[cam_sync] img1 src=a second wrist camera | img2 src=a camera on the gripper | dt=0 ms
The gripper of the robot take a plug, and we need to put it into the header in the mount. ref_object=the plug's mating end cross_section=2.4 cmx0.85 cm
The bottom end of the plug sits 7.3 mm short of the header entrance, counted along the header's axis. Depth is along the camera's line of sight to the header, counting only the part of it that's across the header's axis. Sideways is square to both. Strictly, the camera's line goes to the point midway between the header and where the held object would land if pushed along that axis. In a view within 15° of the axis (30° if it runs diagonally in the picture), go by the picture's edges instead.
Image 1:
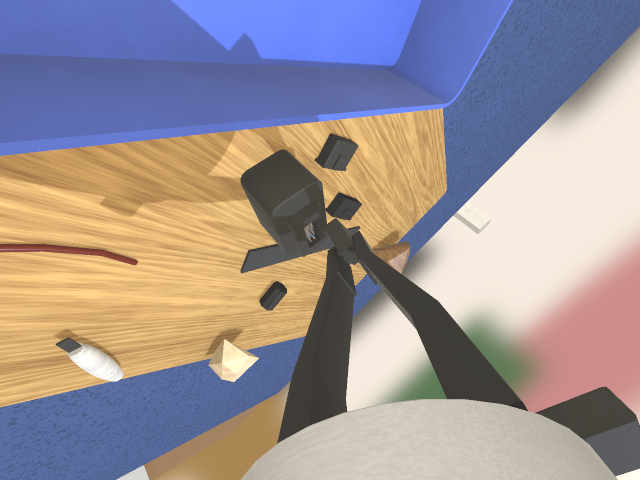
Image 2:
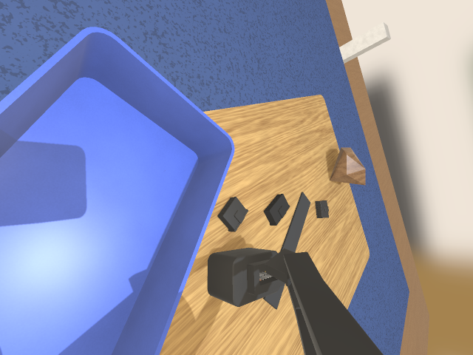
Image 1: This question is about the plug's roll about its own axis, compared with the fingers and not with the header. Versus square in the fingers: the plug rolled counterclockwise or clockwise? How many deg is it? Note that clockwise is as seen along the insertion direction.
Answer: Clockwise, 1 deg
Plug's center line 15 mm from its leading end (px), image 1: (349, 249)
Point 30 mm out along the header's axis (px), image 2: (304, 284)
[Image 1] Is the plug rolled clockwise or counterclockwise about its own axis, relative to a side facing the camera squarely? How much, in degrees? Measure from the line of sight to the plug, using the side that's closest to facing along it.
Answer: Counterclockwise, 8 deg
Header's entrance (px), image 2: (270, 276)
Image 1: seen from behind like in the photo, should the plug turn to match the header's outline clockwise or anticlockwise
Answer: clockwise
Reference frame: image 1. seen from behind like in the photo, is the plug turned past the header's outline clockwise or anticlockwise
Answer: anticlockwise
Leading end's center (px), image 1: (337, 228)
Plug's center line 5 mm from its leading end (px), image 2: (281, 262)
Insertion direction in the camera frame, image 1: [-0.62, -0.66, 0.43]
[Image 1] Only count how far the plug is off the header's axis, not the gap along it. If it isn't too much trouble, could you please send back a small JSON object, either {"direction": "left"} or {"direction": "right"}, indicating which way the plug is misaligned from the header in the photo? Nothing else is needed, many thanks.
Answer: {"direction": "right"}
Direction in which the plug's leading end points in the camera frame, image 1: [-0.42, -0.78, 0.47]
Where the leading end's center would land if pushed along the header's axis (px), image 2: (268, 258)
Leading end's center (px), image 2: (275, 260)
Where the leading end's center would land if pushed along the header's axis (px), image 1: (329, 221)
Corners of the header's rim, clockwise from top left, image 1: (304, 227), (316, 218), (320, 240), (309, 248)
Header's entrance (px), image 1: (312, 234)
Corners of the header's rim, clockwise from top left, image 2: (259, 272), (279, 267), (280, 279), (259, 285)
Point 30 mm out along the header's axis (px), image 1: (346, 269)
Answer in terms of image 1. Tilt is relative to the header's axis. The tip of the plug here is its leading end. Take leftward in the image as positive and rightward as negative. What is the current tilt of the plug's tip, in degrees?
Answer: -13°
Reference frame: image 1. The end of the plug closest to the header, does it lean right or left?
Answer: It leans right.
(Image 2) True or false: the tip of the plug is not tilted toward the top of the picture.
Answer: False
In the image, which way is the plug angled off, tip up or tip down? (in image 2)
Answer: Tip up
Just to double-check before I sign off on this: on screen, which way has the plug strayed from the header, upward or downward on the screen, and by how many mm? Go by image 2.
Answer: Upward, 11.9 mm
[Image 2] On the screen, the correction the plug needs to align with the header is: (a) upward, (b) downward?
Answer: (b) downward
